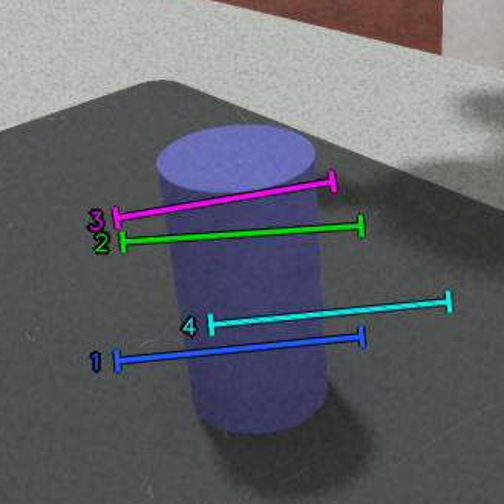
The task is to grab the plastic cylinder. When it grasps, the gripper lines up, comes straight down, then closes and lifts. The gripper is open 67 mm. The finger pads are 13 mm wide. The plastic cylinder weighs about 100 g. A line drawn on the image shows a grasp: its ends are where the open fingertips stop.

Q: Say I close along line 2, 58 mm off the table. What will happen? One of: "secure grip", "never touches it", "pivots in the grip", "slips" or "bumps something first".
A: secure grip
